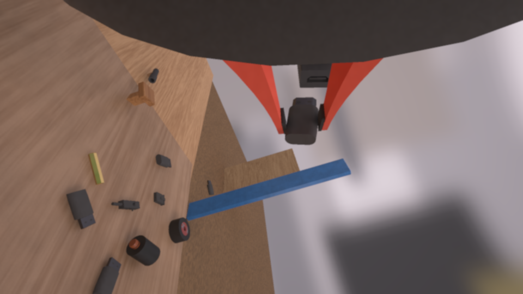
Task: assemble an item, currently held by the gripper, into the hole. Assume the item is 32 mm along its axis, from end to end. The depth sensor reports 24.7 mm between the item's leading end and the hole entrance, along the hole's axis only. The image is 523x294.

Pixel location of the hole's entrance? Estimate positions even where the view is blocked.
[317, 79]

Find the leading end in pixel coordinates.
[304, 100]

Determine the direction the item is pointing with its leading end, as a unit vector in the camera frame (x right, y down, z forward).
[0.18, -0.77, 0.61]

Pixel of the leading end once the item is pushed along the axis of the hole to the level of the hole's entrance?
[301, 75]

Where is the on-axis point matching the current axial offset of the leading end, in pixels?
[322, 103]

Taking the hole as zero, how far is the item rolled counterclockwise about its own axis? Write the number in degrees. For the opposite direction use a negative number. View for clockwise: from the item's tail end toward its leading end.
7.0

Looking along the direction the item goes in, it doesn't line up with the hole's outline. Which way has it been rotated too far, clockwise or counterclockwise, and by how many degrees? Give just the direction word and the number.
counterclockwise 7.0

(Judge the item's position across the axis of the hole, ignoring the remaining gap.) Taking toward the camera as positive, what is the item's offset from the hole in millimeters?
5.4 mm

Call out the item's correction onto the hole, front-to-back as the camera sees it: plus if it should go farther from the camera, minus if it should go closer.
+5.4 mm

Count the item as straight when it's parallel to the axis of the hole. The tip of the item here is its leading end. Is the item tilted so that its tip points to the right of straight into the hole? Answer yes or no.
yes

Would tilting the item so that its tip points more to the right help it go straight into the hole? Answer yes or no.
no
